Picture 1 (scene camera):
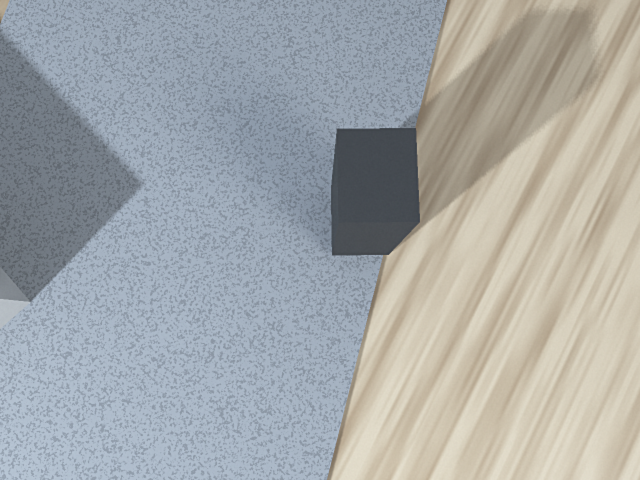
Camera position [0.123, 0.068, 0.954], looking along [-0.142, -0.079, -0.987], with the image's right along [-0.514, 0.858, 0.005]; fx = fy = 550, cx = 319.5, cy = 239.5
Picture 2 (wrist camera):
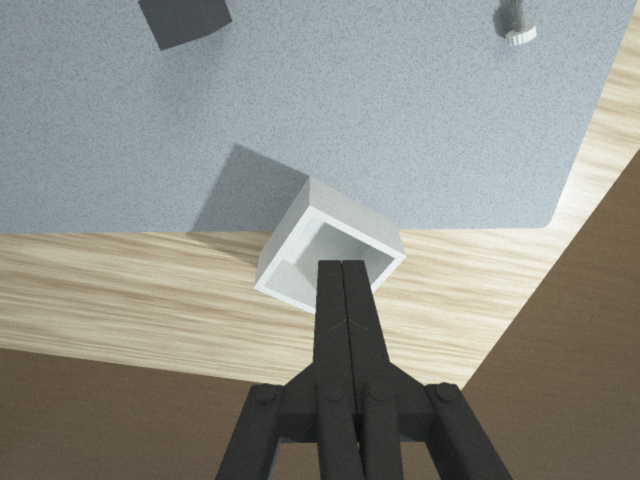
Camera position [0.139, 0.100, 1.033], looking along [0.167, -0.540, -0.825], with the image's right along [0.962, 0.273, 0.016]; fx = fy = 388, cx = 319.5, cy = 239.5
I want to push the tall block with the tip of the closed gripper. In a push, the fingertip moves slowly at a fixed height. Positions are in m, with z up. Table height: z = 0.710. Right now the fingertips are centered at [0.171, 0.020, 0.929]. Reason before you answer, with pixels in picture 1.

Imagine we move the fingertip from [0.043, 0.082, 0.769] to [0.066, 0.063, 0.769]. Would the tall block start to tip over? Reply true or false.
Center of mass: [367, 202]
Path: [467, 152] to [388, 181]
The push is 0.059 m up, and the edge of the base is 0.014 m past the center of mass.
Tipping takes table friction over about 0.2, and most tables have more.
Answer: true
